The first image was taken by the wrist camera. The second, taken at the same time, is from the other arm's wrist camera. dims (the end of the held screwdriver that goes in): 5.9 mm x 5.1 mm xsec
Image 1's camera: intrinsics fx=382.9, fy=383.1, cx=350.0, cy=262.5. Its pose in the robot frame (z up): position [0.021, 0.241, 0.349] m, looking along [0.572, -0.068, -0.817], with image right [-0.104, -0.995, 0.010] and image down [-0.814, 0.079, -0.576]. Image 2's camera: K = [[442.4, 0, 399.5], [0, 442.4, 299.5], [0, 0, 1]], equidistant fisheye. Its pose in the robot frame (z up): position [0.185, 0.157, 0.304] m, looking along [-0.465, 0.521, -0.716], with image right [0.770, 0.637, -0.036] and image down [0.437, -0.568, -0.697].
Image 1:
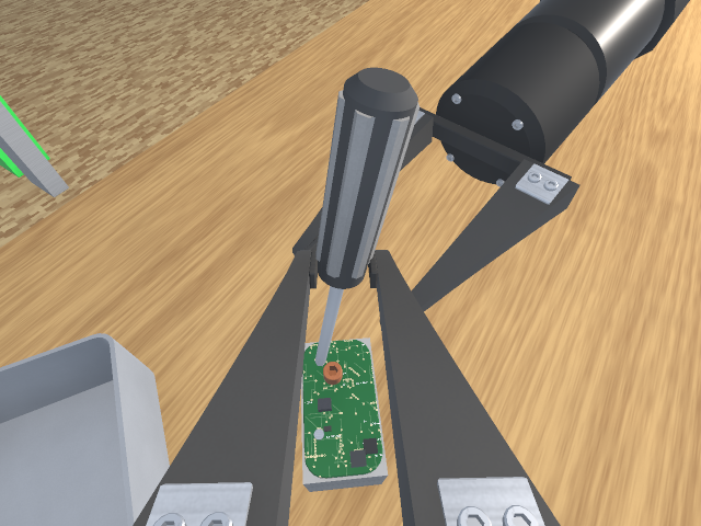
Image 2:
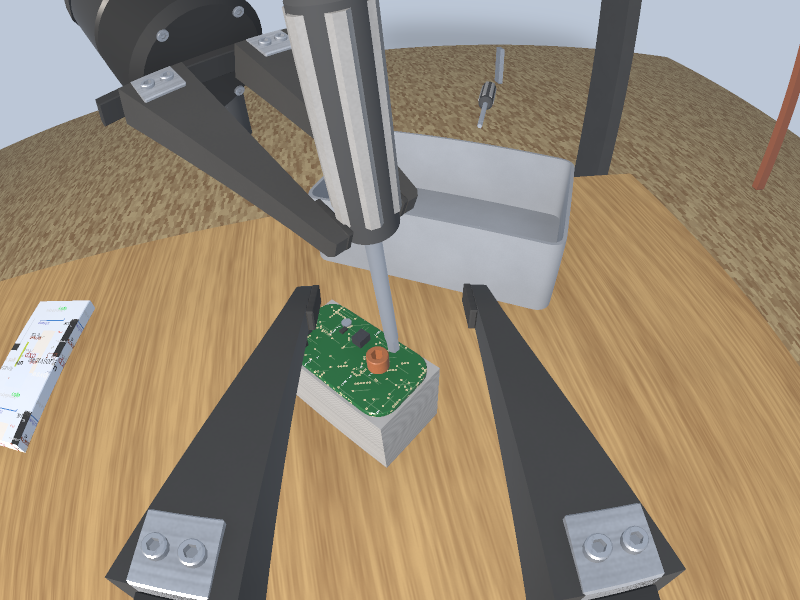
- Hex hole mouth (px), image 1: (332, 370)
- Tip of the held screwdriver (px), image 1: (320, 361)
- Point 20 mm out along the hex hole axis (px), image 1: (331, 356)
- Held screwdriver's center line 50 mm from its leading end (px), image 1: (331, 312)
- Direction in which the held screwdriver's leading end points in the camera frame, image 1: [-0.16, 0.64, 0.75]
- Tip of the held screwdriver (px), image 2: (393, 347)
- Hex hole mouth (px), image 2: (377, 354)
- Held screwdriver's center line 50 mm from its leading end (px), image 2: (380, 282)
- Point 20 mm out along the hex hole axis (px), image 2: (373, 326)
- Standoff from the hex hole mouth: 2 mm
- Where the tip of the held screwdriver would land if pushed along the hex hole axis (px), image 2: (393, 351)
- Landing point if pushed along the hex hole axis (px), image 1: (320, 363)
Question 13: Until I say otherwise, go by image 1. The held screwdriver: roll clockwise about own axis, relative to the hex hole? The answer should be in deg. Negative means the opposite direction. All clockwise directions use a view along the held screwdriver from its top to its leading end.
9
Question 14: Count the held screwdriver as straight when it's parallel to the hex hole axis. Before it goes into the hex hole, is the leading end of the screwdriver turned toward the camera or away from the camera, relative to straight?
toward
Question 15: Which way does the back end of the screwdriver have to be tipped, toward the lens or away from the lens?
Toward the lens
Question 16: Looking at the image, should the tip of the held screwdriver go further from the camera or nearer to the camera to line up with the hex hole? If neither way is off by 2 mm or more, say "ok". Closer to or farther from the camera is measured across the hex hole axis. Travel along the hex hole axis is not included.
Nearer
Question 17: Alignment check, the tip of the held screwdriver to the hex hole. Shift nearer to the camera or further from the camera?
Nearer
